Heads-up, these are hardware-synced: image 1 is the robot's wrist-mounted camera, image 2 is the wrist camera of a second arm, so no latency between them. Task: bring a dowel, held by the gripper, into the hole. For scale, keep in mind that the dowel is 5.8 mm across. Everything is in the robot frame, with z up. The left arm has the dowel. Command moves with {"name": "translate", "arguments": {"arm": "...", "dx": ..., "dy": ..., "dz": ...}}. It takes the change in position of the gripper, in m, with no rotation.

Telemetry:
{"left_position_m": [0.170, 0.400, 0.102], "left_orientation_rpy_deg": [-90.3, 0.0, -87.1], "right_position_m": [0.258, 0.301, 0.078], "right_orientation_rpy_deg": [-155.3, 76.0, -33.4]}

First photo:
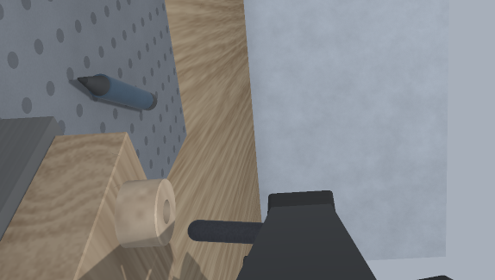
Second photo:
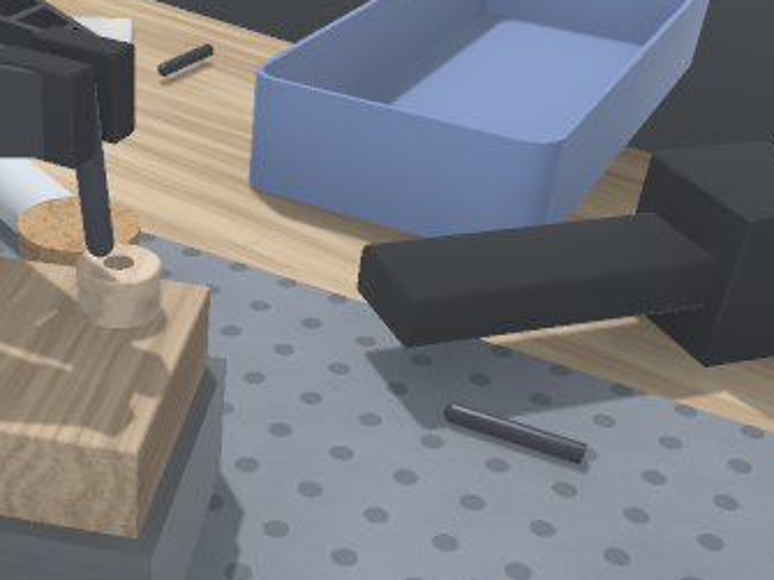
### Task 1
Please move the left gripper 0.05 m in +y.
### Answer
{"name": "translate", "arguments": {"arm": "left", "dx": 0.000, "dy": 0.050, "dz": 0.000}}
